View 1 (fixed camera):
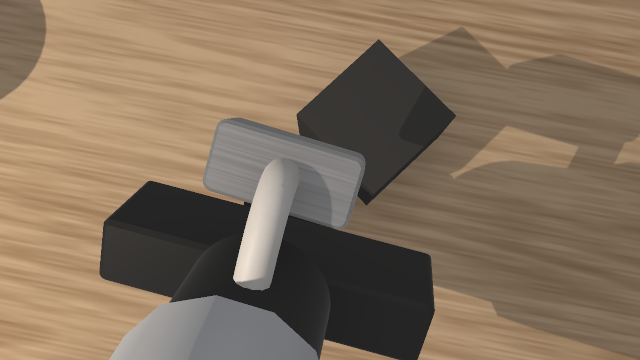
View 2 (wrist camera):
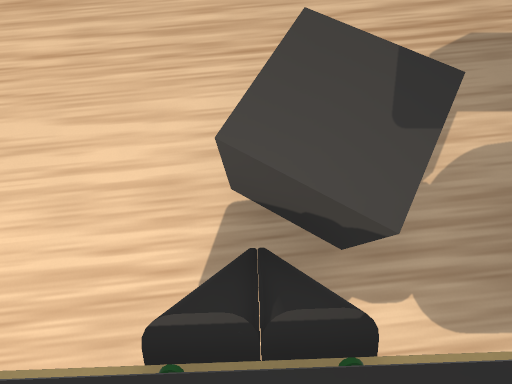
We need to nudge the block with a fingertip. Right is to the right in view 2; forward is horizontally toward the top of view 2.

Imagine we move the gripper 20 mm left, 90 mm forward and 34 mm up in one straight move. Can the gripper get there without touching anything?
No
